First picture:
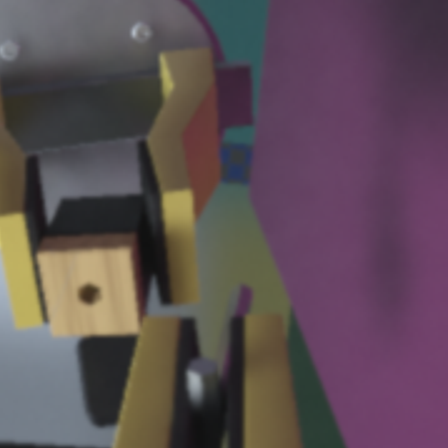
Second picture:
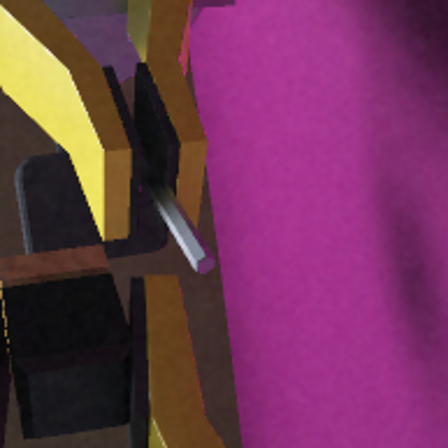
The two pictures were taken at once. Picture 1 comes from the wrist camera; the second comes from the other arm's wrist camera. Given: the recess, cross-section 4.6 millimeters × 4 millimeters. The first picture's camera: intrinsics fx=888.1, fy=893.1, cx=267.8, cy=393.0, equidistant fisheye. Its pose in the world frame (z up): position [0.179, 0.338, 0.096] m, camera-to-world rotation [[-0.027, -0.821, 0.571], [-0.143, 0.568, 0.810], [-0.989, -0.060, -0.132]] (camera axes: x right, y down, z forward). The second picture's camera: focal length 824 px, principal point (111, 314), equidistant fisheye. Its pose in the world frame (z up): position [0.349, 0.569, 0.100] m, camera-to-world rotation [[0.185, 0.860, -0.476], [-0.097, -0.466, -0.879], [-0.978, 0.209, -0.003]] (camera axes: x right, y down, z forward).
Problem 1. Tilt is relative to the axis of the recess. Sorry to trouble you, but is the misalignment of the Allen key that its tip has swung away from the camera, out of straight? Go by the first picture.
No

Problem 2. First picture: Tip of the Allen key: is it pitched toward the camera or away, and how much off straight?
Toward, 3°

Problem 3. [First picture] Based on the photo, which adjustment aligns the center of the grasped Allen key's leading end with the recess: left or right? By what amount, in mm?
Left, 25.7 mm

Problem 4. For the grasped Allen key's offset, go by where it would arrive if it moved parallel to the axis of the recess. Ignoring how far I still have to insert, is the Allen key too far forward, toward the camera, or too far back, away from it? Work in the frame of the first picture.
It's too far forward.

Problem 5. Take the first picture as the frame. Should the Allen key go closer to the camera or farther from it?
Farther

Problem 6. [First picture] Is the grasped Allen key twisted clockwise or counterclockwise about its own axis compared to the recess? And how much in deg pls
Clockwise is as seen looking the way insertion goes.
Hard to tell from this view: somewhere between 18° clockwise and 11° counterclockwise. A closer look or another angle would help.

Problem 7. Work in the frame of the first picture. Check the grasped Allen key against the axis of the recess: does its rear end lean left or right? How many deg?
Left, 6°

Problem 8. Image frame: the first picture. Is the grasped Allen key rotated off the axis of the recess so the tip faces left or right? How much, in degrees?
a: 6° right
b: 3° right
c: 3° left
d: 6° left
a

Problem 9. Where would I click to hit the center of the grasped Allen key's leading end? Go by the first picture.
(242, 292)

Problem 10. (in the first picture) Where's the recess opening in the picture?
(90, 295)

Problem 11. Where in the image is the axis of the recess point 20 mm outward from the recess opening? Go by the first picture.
(70, 361)

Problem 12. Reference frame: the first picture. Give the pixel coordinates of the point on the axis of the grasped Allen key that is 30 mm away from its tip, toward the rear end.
(217, 406)

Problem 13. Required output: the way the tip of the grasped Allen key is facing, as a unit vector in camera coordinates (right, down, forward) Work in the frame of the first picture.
[0.10, -0.63, 0.77]

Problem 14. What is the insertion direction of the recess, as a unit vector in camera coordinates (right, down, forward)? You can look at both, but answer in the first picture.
[-0.01, -0.61, 0.80]

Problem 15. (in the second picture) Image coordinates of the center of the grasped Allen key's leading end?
(205, 265)

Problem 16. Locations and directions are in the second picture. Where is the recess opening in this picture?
(52, 291)

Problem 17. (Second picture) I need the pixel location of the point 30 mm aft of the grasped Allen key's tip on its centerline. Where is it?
(146, 169)

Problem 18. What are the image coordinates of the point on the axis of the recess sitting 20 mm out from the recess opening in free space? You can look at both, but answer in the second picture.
(35, 219)

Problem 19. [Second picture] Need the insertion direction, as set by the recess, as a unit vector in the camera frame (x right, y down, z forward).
[0.20, 0.67, -0.72]

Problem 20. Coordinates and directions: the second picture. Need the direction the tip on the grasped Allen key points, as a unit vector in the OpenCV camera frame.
[0.31, 0.67, -0.68]

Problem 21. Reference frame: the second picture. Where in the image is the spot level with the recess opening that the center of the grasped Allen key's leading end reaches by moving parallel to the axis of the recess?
(209, 273)

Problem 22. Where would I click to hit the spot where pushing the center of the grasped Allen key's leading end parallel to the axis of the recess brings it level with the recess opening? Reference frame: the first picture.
(242, 286)

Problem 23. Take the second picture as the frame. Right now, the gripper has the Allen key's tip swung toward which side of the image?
Right
